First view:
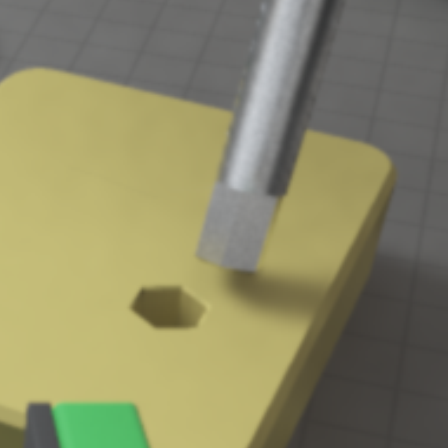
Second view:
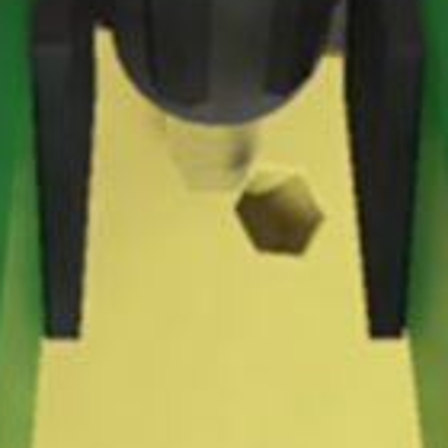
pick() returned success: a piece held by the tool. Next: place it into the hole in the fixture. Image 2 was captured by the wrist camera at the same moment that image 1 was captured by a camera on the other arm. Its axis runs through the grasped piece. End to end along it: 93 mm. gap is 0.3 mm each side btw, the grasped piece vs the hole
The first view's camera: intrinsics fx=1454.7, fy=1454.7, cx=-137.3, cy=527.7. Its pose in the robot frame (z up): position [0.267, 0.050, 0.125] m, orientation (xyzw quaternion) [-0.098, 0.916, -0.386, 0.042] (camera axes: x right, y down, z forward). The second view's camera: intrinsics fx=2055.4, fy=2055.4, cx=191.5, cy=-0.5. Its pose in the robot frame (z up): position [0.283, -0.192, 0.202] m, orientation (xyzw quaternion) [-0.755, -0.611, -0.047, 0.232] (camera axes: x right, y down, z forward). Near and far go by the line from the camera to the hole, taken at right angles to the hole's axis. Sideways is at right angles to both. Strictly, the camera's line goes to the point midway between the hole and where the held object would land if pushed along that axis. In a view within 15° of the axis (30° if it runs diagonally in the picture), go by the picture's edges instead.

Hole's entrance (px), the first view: (169, 306)
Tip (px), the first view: (227, 264)
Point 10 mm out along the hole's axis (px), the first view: (181, 238)
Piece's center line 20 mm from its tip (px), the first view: (274, 103)
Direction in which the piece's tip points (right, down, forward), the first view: [-0.17, 0.89, 0.43]
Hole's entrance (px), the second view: (279, 210)
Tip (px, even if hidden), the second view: (214, 154)
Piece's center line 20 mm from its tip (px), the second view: (216, 96)
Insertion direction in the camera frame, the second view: [-0.35, 0.29, 0.89]
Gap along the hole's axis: 2.8 mm
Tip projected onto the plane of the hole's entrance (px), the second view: (203, 160)
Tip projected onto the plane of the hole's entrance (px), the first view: (223, 282)
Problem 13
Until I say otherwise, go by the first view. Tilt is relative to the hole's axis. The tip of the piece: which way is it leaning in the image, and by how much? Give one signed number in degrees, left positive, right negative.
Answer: 5°
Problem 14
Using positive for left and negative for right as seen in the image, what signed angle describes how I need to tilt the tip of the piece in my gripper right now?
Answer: -5°
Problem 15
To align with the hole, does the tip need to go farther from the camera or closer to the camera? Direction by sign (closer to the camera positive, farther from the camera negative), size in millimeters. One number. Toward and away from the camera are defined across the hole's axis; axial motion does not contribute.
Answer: 7.0
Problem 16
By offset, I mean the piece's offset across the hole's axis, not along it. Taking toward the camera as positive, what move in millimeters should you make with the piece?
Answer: 7.0 mm
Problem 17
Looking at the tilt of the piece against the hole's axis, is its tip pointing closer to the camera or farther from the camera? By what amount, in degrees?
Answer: 20° closer
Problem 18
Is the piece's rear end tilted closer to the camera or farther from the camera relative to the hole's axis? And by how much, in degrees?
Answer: 20° farther
